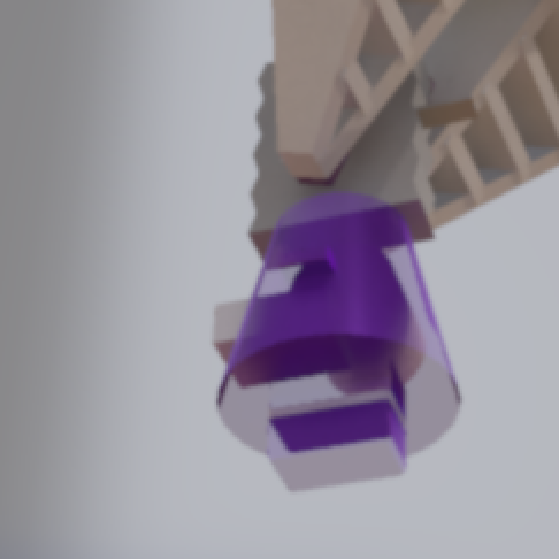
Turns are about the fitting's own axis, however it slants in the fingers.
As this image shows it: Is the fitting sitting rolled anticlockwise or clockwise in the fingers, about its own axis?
Clockwise
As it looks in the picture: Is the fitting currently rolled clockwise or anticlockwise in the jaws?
Clockwise
